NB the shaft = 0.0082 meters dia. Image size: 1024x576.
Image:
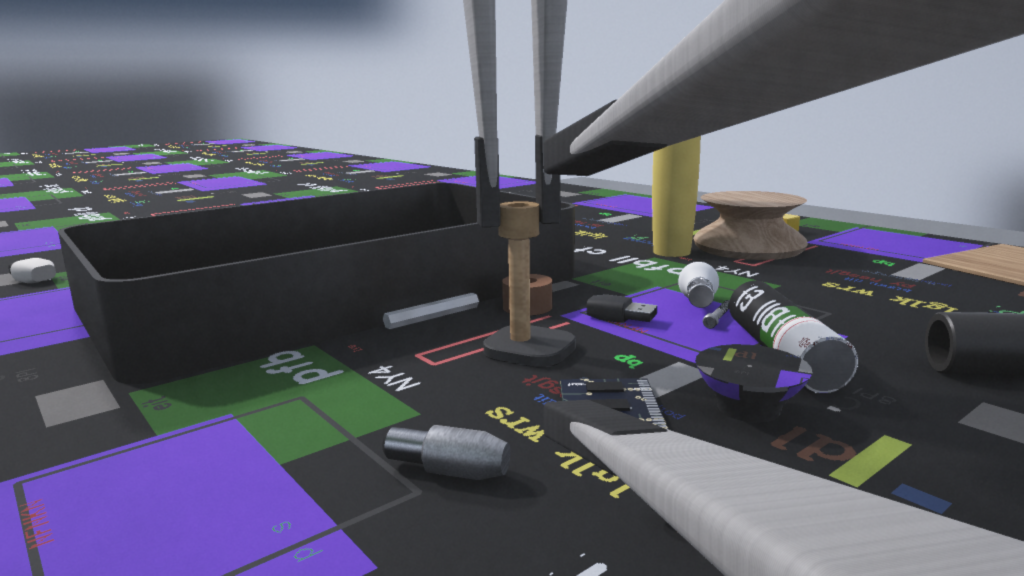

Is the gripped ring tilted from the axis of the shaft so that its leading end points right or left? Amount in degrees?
0°
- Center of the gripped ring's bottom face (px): (518, 234)
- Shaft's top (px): (518, 238)
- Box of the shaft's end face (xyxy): [508, 235, 529, 240]
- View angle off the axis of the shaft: 78°
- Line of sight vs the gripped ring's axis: 78°
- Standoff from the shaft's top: 1 mm
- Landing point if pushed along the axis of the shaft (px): (519, 238)
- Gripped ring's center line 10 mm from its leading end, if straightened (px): (518, 209)
